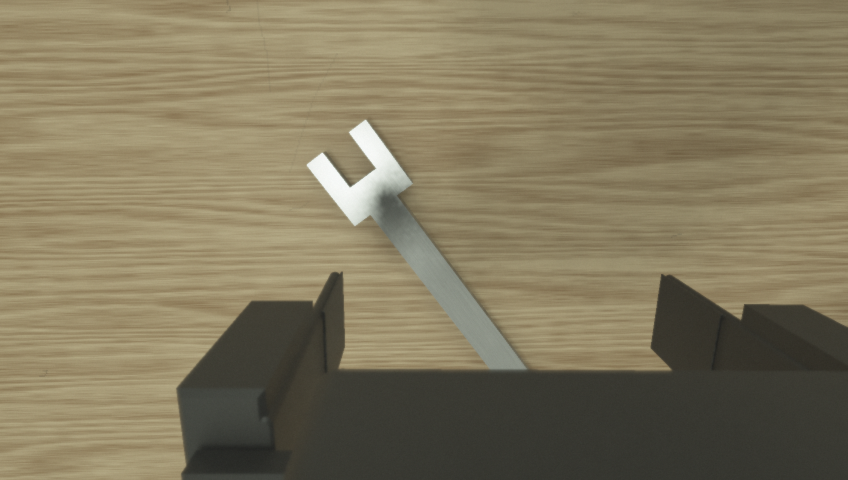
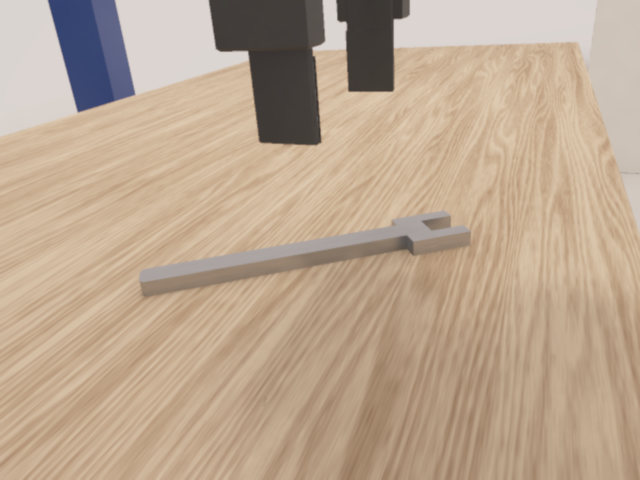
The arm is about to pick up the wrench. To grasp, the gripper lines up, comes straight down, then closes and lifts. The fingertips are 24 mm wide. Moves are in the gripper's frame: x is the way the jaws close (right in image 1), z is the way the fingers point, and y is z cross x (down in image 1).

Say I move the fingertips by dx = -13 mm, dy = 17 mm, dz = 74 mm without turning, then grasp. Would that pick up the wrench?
Yes.

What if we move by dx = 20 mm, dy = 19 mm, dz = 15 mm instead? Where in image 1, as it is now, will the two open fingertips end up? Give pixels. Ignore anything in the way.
(411, 346) and (685, 347)

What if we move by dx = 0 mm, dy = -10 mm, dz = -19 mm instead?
(332, 302) and (695, 305)

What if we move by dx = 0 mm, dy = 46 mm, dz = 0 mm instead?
(348, 445) and (635, 445)
